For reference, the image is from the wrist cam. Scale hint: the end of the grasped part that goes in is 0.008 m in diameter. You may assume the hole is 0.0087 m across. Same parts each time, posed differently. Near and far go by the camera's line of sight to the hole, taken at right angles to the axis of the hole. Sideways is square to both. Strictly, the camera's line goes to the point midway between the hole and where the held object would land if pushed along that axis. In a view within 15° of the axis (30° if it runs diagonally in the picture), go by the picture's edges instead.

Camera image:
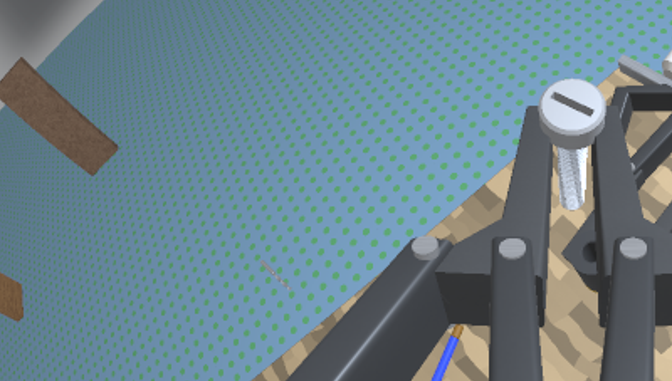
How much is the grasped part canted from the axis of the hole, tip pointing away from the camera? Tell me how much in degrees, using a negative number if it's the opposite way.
4
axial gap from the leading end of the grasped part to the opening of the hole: 56.6 mm

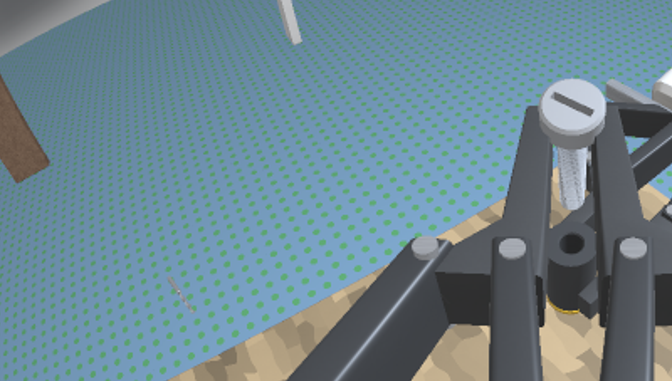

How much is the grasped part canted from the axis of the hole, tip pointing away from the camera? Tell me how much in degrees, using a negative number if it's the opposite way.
17
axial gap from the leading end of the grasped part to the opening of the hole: 24.8 mm
